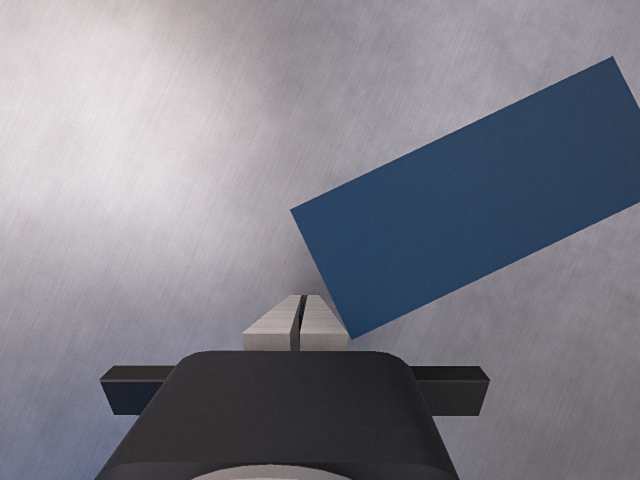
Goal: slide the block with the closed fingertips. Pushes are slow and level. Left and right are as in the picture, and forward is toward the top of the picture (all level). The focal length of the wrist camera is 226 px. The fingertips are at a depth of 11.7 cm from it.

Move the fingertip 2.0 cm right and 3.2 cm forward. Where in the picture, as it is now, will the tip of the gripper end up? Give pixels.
[343, 244]

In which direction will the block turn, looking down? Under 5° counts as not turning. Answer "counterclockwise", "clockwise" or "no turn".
clockwise

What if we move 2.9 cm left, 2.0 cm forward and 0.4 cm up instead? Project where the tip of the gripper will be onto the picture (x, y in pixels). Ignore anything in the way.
[246, 269]

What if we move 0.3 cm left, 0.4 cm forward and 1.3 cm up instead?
[296, 306]

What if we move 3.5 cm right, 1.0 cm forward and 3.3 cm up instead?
[392, 304]

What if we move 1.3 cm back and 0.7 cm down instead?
[305, 328]
